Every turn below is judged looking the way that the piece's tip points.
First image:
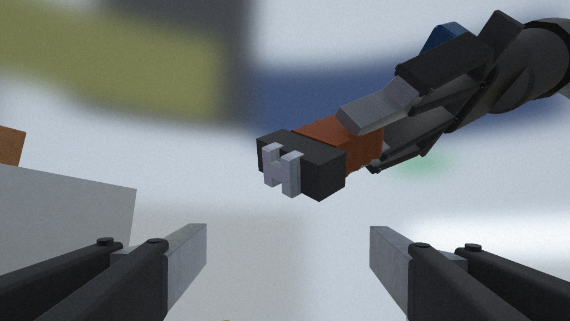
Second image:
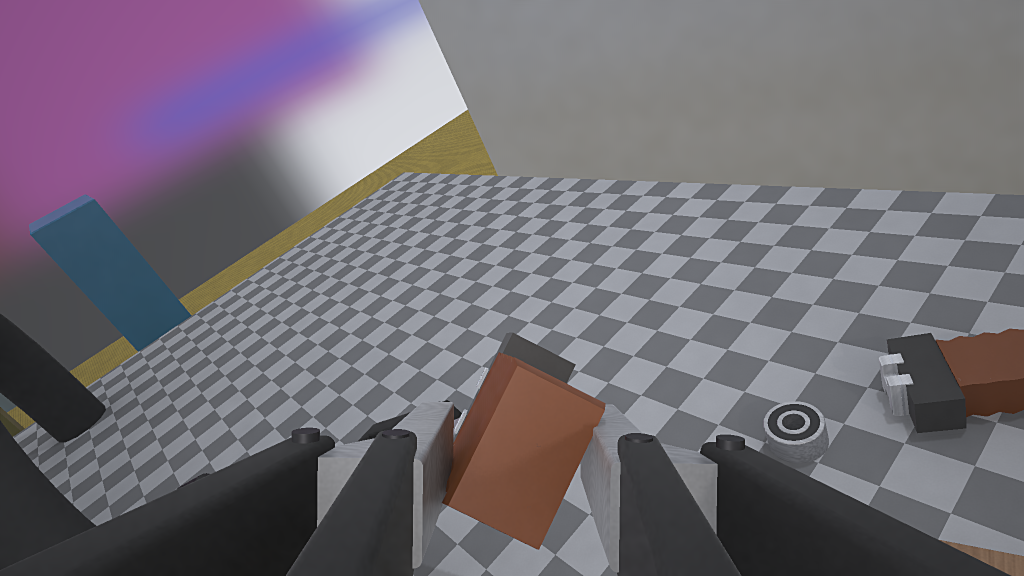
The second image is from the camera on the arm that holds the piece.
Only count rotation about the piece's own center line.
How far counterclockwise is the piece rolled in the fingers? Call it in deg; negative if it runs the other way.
-26
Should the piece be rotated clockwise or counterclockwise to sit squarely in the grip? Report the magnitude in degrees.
Counterclockwise, 26°
